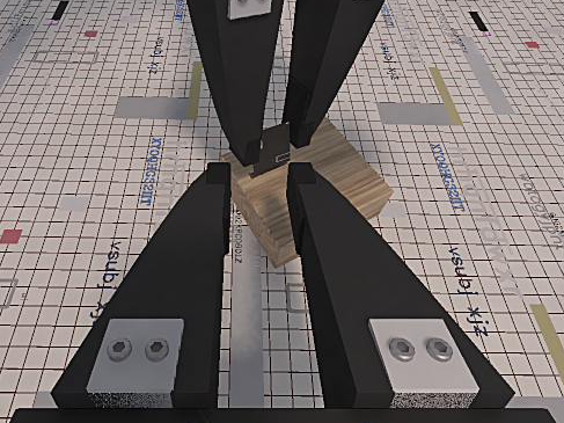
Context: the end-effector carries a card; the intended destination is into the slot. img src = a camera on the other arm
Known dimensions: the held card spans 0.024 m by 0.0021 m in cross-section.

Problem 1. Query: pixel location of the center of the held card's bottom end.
(271, 166)

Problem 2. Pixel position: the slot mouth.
(268, 168)

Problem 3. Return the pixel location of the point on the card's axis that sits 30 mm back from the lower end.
(269, 131)

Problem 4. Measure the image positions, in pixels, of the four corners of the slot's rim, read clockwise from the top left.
(248, 173), (283, 158), (286, 163), (251, 178)

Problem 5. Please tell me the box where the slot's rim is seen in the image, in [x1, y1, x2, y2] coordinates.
[248, 158, 286, 178]

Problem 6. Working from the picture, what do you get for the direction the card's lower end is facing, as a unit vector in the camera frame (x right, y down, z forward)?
[0.11, 0.63, 0.77]

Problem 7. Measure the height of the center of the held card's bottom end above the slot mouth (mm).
4 mm

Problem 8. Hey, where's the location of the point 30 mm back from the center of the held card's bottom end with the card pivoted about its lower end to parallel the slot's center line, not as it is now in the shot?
(276, 134)

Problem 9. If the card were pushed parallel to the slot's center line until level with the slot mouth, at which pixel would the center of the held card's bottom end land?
(271, 170)

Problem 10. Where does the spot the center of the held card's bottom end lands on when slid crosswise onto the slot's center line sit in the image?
(268, 164)

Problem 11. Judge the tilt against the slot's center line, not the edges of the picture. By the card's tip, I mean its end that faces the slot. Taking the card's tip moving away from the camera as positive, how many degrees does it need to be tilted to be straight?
4°

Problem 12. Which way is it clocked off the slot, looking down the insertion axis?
Clockwise

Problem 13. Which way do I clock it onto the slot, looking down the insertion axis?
Counterclockwise

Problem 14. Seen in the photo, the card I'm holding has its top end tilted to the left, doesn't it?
Yes

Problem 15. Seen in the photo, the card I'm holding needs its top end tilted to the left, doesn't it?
No

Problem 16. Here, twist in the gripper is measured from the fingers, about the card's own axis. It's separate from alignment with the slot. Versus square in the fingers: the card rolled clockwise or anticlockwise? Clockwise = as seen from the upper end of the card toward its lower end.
clockwise

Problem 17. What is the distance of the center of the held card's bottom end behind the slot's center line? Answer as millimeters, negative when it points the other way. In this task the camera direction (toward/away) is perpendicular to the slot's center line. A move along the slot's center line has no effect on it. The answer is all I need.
-1

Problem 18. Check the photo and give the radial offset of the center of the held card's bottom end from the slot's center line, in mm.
3 mm
